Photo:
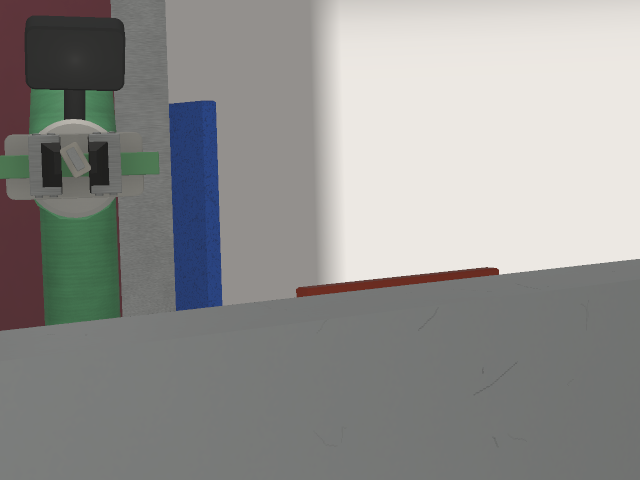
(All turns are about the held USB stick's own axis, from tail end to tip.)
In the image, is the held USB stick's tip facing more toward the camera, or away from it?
toward
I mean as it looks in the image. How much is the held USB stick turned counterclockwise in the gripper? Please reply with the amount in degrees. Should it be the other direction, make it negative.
27.5
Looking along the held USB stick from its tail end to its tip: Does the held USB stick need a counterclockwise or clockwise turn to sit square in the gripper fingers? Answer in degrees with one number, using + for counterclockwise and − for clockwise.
27.5
